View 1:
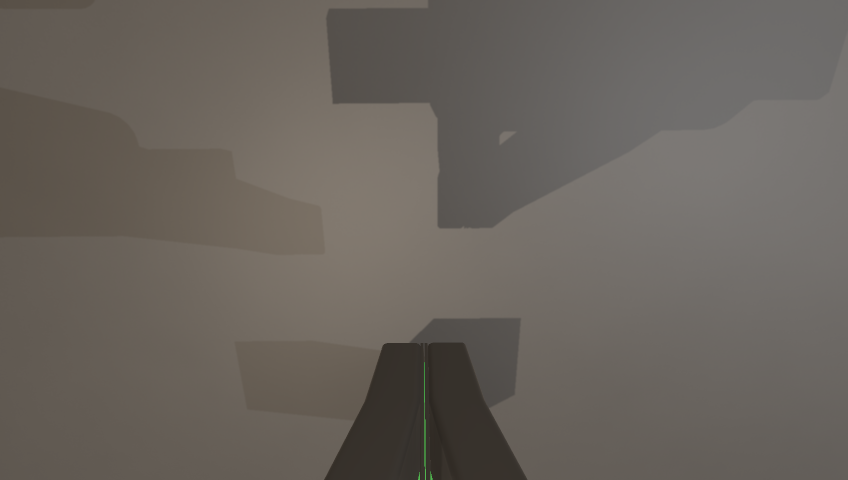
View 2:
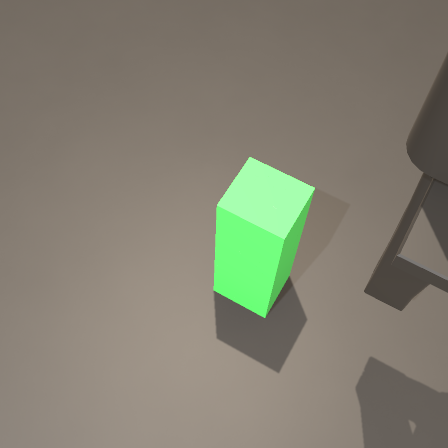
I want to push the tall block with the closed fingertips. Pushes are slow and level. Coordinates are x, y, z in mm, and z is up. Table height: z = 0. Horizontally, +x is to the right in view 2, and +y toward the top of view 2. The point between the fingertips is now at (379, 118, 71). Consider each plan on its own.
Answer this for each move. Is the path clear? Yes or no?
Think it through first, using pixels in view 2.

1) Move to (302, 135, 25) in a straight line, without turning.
Path of the gripper's tip: (390, 284) to (215, 288)
Height above the table: 71 mm to 25 mm
After 47 mm, a finger hits the tall block at (295, 220).
Answer: No

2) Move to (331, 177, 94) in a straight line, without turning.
Path of the gripper's tip: (390, 284) to (283, 145)
Height above the table: 71 mm to 94 mm
After 44 mm, a finger hits the tall block at (311, 198).
Answer: No

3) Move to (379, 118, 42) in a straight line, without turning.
Path of the gripper's tip: (390, 284) to (374, 309)
Height above the table: 71 mm to 42 mm
Nothing is in the way.
Answer: Yes

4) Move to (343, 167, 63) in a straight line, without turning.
Path of the gripper's tip: (390, 284) to (301, 200)
Height above the table: 71 mm to 63 mm
After 43 mm, a finger hits the tall block at (312, 191).
Answer: No
